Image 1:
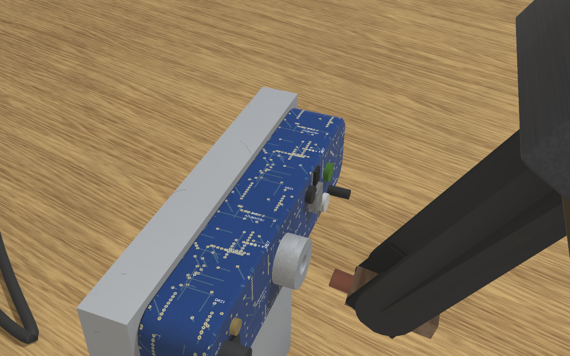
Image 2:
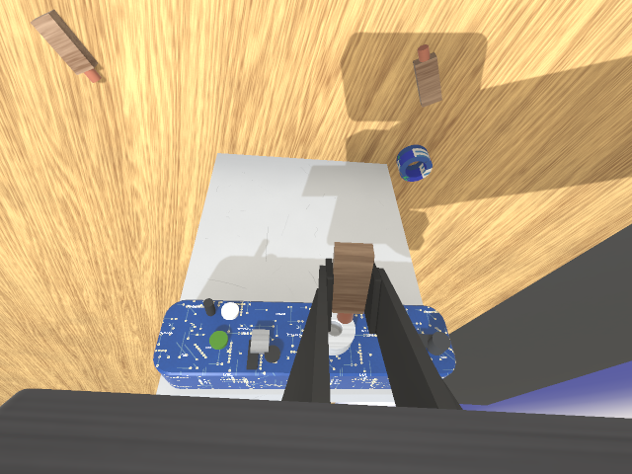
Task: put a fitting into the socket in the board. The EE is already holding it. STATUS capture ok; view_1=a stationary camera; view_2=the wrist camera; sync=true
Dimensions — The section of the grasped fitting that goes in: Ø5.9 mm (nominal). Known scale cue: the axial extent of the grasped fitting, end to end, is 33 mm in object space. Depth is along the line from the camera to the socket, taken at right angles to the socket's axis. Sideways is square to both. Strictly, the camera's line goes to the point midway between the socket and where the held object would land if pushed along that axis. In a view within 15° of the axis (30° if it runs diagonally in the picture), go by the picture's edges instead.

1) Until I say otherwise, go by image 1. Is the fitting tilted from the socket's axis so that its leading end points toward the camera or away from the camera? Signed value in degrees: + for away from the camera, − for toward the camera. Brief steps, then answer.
If it were straight, the fitting would be seen about 80° from end-on
It's seen about 92° from end-on
Its rear end leans 92 - 80 = 12° away from the camera, so its leading end points toward the camera
Answer: -12
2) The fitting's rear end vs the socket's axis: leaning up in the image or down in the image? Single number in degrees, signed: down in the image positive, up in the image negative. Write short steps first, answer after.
Leading end at [331, 277]
30 mm back along its center line: [425, 314]
If it were straight, that would be at [429, 305]
The difference has a component of 10.2 px down in the image
At about 3.41 px/mm, that's 10.2 / 3.41 = 3.0 mm
Its rear end leans asin(3.0 / 30) = 6° that way, so its leading end points up in the image
Answer: 6
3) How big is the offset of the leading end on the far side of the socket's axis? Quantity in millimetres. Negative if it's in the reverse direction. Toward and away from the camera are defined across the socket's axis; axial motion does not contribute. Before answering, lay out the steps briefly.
Image 1: leading end at [331, 277], socket at [303, 264]
Image 2: leading end at [344, 317], socket at [334, 327]
Let g be the gap along the axis, d the offset away from image 1's camera, and s the offset downward in image 1
s ≈ 1.4 mm
In image 1 it looks 9.3 mm out along the axis: 0.98 g + 0.22 d = 9.3
In image 2 it looks 2.2 mm across the axis (right is positive): -0.91 d + 0.41 s = 2.2
Solving: g = 9.9 mm, d = -1.8 mm
Answer: -1.8
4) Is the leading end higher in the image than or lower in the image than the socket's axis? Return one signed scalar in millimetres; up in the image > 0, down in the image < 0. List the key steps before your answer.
Leading end at [331, 277], socket at [303, 264]
Gap along the axis ≈ 10.0 mm
Pushed straight in, it lands at [301, 268]
Its miss has a component of 4.5 px down in the image
Scale that way ≈ 3.24 px/mm
Offset = 4.5 / 3.24 = 1.4 mm
Answer: -1.4
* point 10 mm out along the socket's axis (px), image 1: [334, 273]
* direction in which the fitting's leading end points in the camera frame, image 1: [-0.93, -0.36, 0.09]
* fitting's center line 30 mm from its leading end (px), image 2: [353, 257]
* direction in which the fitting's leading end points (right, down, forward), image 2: [-0.03, 0.78, 0.63]
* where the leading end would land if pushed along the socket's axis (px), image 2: [340, 328]
